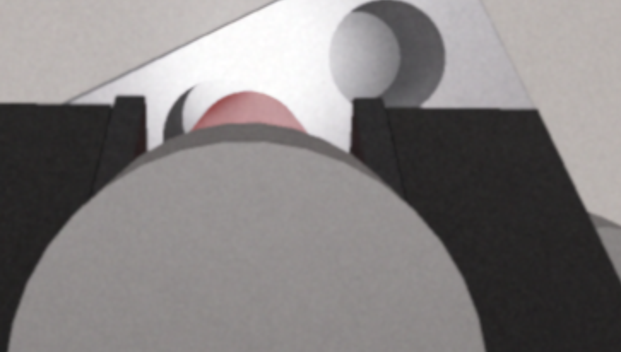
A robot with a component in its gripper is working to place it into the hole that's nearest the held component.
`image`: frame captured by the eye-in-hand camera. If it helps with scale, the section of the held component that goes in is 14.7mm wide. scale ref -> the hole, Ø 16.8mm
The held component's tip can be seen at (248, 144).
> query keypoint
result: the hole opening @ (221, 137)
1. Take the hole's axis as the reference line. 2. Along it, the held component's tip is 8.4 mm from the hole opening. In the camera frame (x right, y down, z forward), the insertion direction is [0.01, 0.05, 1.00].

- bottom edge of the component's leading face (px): (248, 194)
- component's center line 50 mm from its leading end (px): (248, 192)
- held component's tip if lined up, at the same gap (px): (219, 142)
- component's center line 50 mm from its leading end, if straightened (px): (248, 192)
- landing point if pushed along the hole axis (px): (248, 139)
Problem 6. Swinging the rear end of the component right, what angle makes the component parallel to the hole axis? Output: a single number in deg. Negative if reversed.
0
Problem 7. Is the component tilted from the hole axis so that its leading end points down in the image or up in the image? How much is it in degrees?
0°
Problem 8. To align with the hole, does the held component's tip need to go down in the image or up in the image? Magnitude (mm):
up, 0.3 mm
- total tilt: 0°
